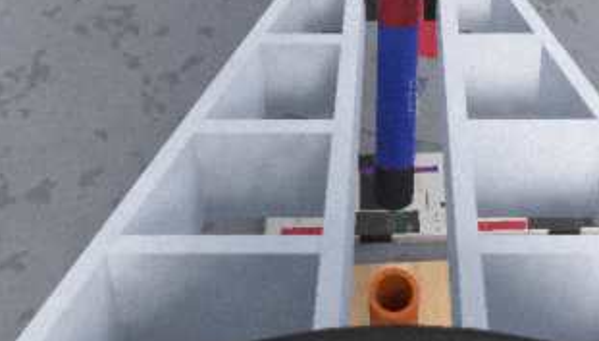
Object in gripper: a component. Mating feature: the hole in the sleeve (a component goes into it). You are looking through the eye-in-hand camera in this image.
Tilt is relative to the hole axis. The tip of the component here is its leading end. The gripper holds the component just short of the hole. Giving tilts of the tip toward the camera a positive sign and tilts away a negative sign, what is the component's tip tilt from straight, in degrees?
+33°
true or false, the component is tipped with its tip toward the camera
true
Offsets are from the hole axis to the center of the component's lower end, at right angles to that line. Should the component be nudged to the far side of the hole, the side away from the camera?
No
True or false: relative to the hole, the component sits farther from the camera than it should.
True
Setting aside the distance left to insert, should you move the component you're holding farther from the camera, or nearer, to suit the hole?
Nearer
